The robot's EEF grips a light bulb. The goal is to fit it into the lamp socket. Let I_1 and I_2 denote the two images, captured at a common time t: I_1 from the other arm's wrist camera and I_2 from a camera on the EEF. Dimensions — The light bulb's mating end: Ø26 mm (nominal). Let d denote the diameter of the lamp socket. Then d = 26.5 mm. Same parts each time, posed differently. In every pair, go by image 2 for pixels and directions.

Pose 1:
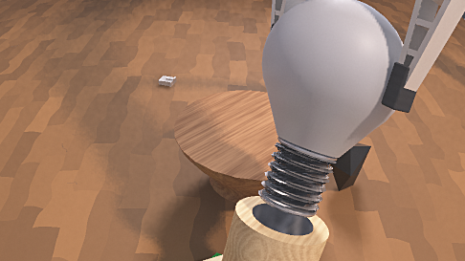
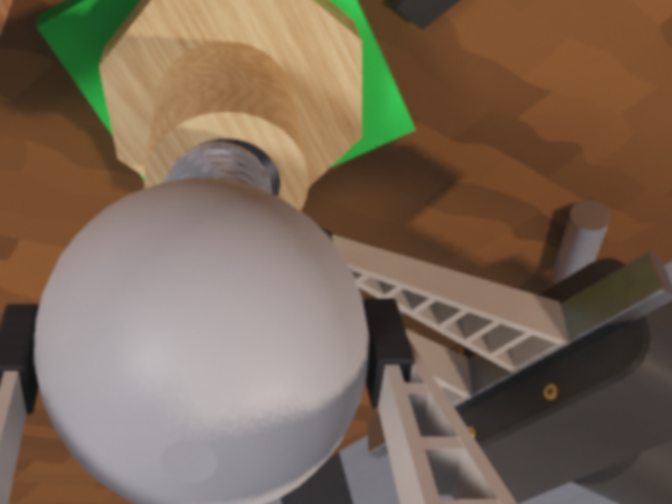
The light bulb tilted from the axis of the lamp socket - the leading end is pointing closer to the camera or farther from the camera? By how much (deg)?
7 deg farther
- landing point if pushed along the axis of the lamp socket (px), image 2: (218, 178)

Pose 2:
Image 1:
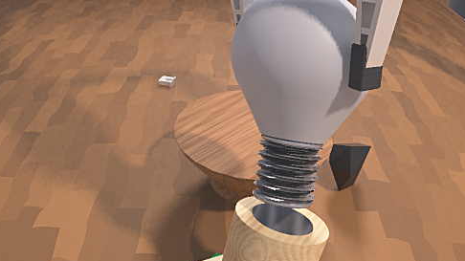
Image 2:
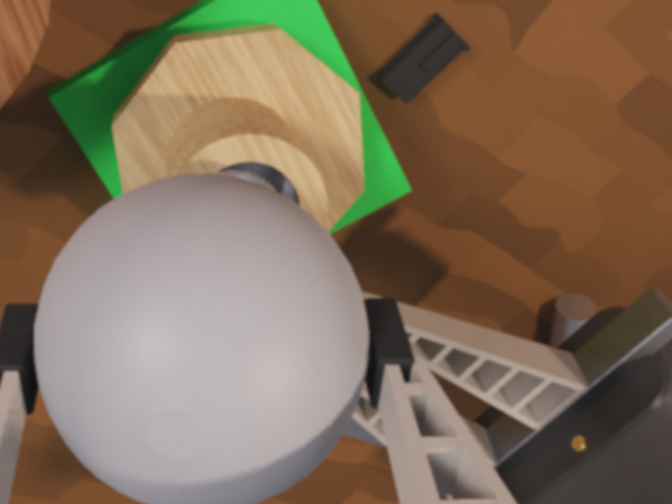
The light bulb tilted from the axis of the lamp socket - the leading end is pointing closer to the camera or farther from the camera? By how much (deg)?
4 deg farther
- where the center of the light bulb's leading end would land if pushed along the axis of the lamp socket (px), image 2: (232, 209)

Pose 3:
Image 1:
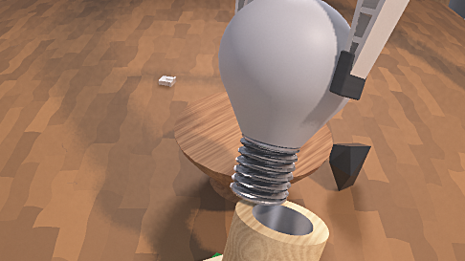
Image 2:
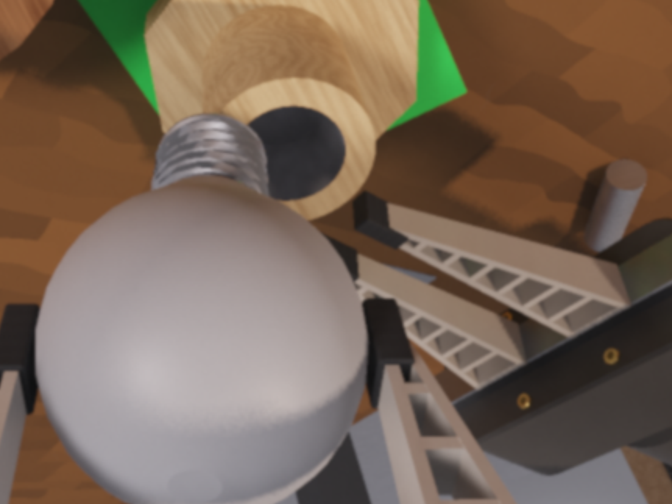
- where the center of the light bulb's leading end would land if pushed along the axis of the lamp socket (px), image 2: (211, 154)

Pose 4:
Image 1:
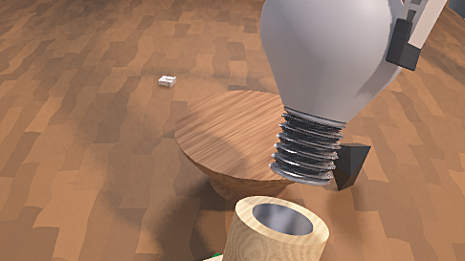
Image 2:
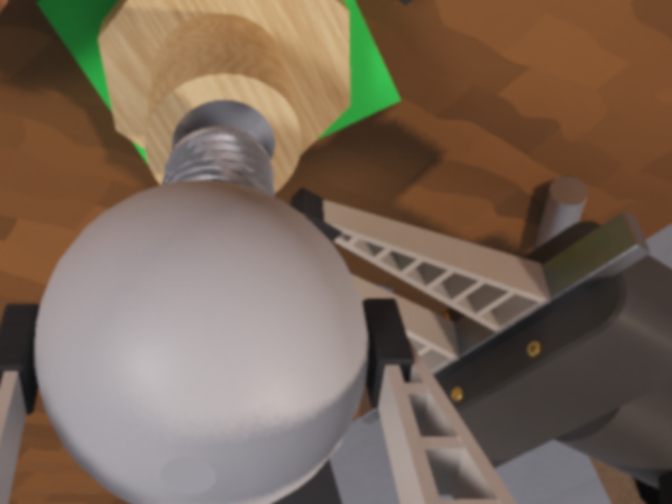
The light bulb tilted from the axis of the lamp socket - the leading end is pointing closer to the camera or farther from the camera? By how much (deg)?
2 deg farther
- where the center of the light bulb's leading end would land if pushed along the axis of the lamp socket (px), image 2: (217, 134)

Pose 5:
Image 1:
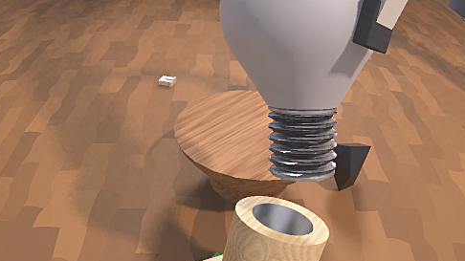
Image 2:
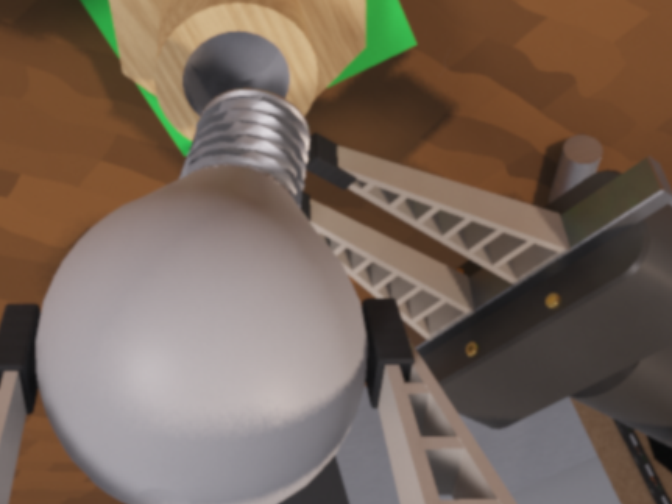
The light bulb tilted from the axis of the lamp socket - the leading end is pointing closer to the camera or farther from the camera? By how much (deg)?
9 deg closer
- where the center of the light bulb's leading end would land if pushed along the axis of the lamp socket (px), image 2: (248, 86)
